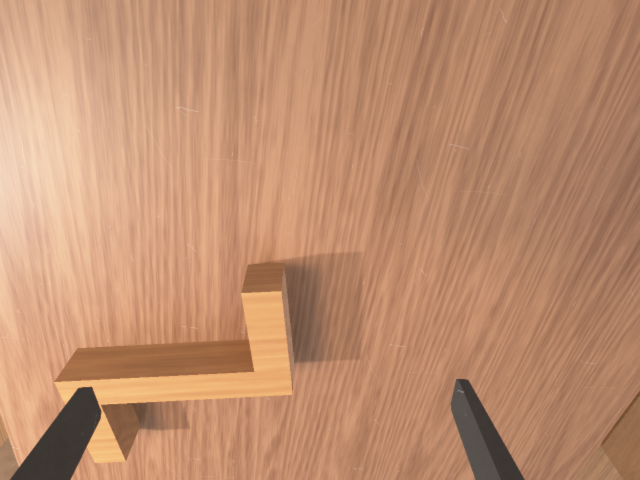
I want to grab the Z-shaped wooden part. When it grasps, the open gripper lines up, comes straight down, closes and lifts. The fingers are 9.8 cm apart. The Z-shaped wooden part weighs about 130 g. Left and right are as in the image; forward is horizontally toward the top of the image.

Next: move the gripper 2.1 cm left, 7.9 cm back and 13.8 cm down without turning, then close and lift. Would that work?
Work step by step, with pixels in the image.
Open fingertips: (191, 309) and (339, 306)
Their height above the table: 1.3 cm
Way in: clear.
The fingers overlap it by 1.8 cm from their tips.
Width at the pads: 2.4 cm
Once gripped, the pads press on it head-on.
Weight: about 130 g
Center of mass: (182, 370), 8.3 cm horizontally from the middle of where it's gripped
The pads can hold that.
Answer: Yes
